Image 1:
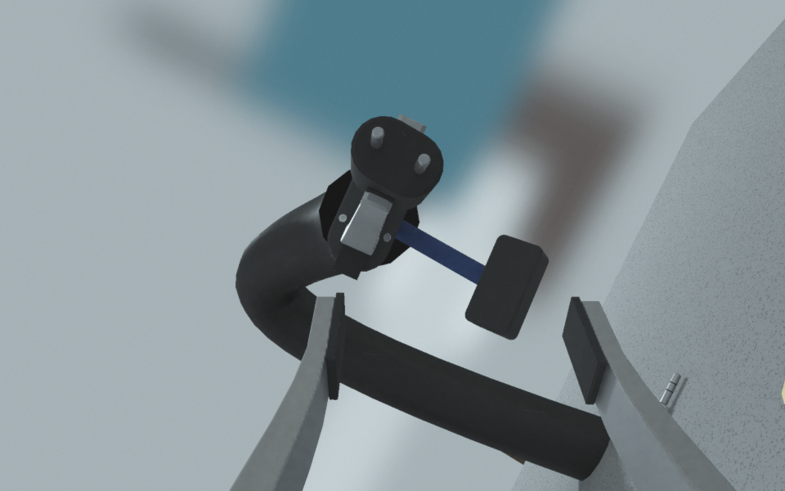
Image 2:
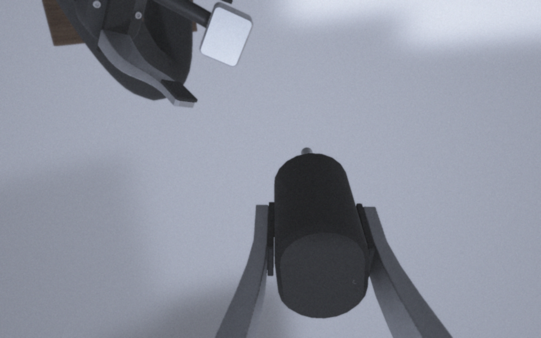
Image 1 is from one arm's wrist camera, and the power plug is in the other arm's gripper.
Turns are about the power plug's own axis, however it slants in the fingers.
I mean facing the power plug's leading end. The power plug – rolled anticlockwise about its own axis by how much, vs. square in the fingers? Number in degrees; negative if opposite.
-6

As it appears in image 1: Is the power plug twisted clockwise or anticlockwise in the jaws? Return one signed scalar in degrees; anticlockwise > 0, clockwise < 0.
-6

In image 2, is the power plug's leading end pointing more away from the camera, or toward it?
Away

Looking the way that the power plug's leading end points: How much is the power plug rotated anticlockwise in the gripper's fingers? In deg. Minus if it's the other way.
6

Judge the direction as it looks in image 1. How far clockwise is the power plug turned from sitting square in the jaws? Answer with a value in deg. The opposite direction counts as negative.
6
